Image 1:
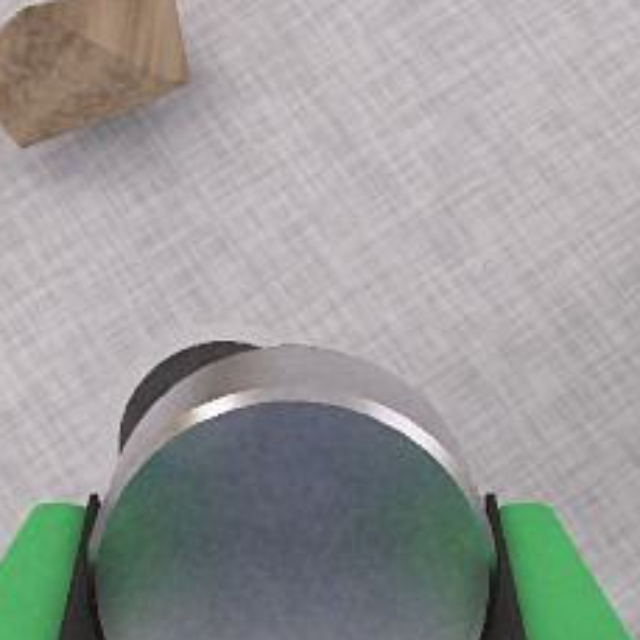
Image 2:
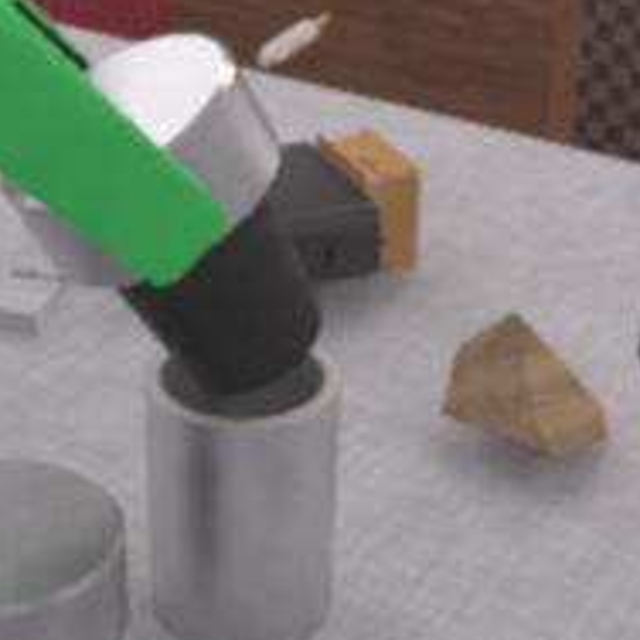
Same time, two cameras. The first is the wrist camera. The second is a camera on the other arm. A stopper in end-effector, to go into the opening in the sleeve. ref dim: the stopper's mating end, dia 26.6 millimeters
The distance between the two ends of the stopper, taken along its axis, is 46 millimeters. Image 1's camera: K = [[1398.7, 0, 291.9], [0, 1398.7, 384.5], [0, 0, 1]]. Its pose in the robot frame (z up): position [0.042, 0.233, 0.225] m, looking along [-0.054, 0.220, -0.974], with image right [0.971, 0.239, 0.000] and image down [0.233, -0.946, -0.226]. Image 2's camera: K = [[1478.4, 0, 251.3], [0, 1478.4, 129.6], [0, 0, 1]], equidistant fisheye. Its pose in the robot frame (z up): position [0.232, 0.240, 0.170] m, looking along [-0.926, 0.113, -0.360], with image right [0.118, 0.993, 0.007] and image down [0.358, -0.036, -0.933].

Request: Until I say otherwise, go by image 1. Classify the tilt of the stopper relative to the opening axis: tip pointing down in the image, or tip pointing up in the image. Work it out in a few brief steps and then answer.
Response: Tip at (293, 435)
30 mm back along its center line: (292, 525)
If it were straight, that would be at (293, 378)
The difference has a component of 140.3 px down in the image
At about 9.82 px/mm, that's 140.3 / 9.82 = 14.3 mm
Its top leans asin(14.3 / 30) = 28° that way, so its tip points up in the image
Answer: Up
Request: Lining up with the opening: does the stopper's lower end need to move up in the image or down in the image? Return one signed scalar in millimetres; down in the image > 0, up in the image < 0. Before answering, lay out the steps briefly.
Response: Tip at (293, 435), opening at (224, 443)
Gap along the axis ≈ 11.2 mm
Pushed straight in, it lands at (293, 452)
Its miss has a component of 9.4 px down in the image
Scale that way ≈ 7.63 px/mm
Offset = 9.4 / 7.63 = 1.2 mm
Answer: -1.2
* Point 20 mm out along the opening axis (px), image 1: (215, 410)
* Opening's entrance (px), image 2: (242, 375)
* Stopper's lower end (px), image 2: (255, 342)
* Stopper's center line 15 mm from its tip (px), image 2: (211, 272)
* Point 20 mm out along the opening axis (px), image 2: (242, 265)
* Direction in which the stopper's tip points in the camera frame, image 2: [0.44, 0.76, 0.47]
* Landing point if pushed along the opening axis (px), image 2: (254, 403)
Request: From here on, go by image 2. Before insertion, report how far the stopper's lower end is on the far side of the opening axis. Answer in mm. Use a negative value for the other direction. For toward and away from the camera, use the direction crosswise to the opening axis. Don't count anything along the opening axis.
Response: -8.8
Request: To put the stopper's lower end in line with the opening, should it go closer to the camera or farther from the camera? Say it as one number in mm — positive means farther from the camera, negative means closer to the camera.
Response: 8.8
